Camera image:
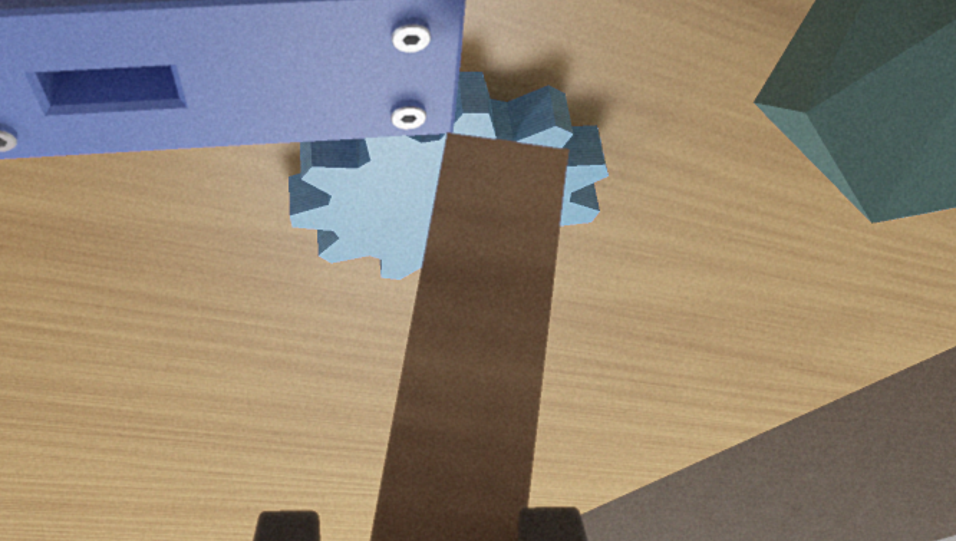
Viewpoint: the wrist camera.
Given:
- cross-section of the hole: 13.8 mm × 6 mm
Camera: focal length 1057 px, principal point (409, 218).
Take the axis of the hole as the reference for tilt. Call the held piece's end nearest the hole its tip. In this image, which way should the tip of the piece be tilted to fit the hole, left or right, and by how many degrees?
Left, 15 degrees
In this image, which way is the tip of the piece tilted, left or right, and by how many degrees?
Right, 15 degrees
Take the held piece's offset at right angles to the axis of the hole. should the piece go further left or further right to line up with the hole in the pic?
further left
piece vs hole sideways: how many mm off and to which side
41 mm, right
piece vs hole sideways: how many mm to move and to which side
41 mm, left
